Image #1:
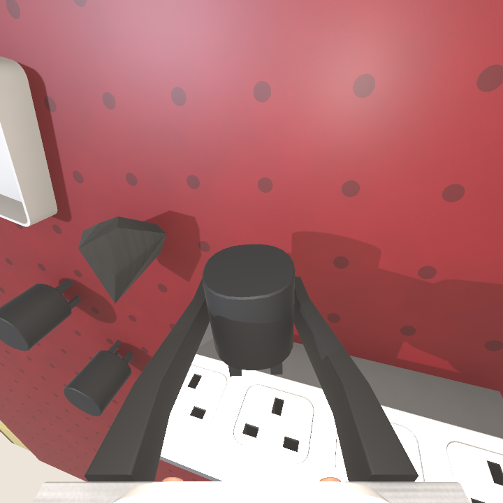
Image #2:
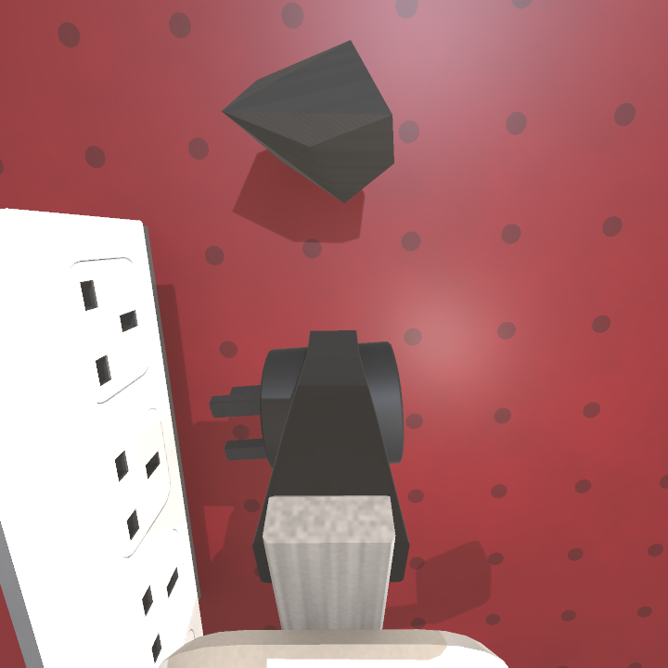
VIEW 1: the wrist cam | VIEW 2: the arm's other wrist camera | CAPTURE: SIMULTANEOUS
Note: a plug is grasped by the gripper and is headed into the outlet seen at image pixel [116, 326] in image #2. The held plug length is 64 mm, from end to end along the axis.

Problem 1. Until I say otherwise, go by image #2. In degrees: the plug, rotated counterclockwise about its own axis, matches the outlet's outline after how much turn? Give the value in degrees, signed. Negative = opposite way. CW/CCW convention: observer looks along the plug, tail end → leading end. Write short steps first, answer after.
Across its leading end, its midline runs from [216, 382] to [233, 436]
Matched to the outlet, that would run from [220, 375] to [231, 444]
So it's rolled about 18° counterclockwise
=> -18
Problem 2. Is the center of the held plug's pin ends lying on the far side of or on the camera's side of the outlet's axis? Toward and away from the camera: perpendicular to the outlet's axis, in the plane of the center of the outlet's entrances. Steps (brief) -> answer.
Image #2: leading end at [225, 410], outlet at [116, 326]
Image #1: leading end at [255, 357], outlet at [189, 391]
Let g be the gap along the axis, d the offset away from image #2's camera, and s the offset downward in image #2
s ≈ 29.5 mm
In image #2 it looks 34.5 mm out along the axis: 0.86 g + 0.51 d - 0.07 s = 34.5
In image #1 it looks 39.7 mm across the axis (right is positive): 0.87 d + 0.5 s = 39.7
Solving: g = 25.5 mm, d = 28.7 mm
=> Far side
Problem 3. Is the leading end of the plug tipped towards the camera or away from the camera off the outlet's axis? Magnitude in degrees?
Away, 1°
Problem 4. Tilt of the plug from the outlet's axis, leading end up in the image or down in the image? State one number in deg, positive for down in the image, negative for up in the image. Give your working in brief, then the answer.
Leading end at [225, 410]
50 mm back along its center line: [357, 402]
If it were straight, that would be at [358, 408]
The difference has a component of 6.2 px up in the image
At about 2.7 px/mm, that's 6.2 / 2.7 = 2.3 mm
Its tail end leans asin(2.3 / 50) = 3° that way, so its leading end points down in the image
=> 3
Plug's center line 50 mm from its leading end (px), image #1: [250, 290]
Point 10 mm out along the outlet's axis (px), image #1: [186, 382]
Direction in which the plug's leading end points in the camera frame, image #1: [0.06, 0.85, 0.52]
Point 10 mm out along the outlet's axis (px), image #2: [148, 325]
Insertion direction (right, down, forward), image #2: [-1.00, 0.02, 0.01]
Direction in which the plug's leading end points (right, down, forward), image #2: [-1.00, 0.07, 0.03]
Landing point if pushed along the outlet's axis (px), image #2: [158, 412]
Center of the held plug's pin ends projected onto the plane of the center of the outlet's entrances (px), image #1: [256, 384]
